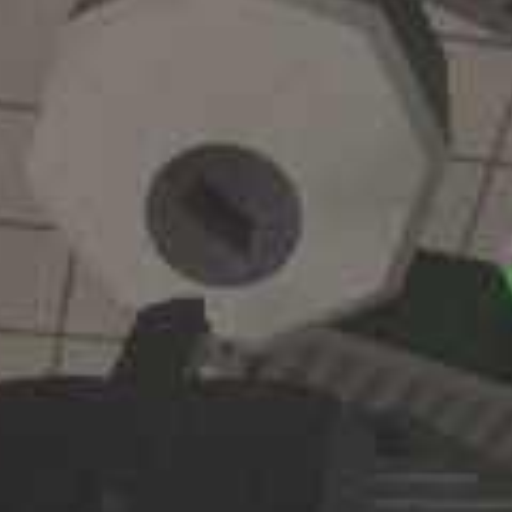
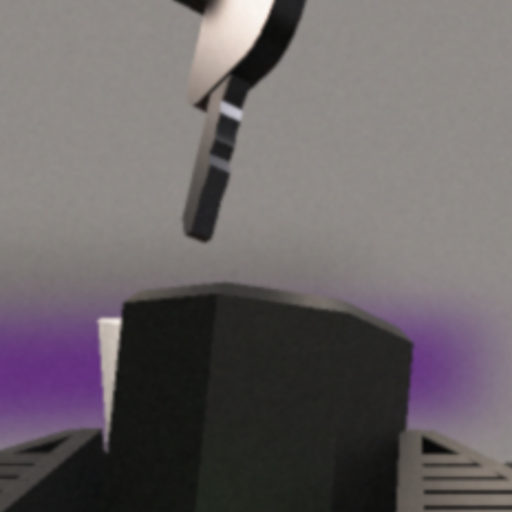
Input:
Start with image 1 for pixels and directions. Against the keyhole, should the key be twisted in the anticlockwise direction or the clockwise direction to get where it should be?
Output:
clockwise
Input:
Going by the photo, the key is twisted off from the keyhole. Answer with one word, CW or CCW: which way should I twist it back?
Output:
CW
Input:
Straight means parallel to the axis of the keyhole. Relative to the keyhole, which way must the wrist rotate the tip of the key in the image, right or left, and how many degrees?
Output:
Left, 2 degrees
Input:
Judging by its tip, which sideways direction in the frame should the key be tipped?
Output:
Left
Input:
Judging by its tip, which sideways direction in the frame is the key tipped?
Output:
Right
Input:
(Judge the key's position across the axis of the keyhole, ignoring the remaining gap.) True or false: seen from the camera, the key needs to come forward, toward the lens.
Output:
True
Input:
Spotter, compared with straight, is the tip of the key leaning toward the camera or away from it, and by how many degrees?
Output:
Away from the camera, 7°
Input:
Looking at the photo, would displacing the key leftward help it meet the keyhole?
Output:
No
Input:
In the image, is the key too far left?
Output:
Yes
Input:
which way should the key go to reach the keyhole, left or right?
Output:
right
